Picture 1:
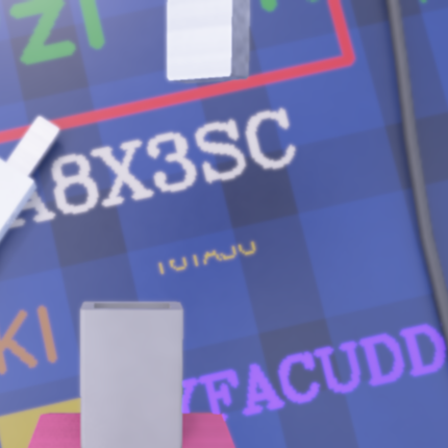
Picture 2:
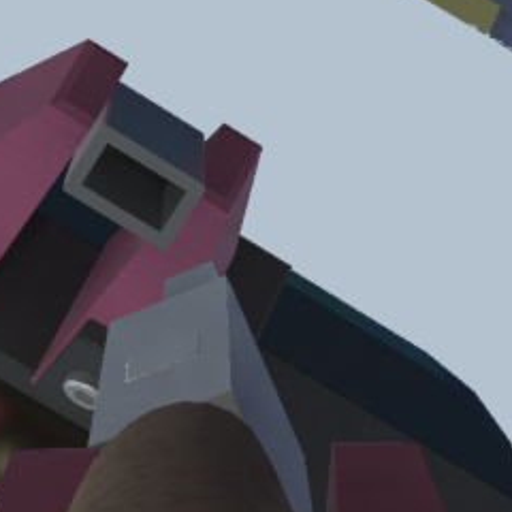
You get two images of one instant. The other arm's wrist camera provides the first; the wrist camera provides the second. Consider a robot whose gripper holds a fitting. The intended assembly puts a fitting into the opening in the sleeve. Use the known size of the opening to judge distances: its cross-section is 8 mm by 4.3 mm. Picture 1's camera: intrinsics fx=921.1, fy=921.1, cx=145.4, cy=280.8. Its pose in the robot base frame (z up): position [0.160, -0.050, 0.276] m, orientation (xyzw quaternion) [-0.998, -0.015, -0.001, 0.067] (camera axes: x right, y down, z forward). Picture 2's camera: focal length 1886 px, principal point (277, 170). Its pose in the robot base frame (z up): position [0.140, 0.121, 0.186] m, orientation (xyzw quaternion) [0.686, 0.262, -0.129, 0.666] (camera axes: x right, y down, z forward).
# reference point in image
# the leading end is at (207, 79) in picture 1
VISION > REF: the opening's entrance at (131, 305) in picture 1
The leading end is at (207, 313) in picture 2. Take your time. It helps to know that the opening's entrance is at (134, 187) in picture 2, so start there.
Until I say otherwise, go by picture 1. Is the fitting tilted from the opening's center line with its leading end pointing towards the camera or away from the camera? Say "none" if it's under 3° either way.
none

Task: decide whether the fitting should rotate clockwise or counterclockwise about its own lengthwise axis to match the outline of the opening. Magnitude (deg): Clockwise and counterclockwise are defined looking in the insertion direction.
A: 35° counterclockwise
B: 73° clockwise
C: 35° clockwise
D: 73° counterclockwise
A

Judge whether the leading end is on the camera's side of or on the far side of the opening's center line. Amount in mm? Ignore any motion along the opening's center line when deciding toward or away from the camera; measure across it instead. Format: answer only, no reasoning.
Camera's side, 0.1 mm
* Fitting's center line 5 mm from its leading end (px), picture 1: (208, 29)
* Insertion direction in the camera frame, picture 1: [0.00, 0.99, 0.10]
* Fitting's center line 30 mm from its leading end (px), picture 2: (208, 457)
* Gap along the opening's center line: 23.2 mm
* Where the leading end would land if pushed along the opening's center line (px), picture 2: (207, 238)
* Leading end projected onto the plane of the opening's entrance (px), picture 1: (205, 306)

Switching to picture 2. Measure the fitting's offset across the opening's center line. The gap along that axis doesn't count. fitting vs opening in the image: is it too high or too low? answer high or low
low

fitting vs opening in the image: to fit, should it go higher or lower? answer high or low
high
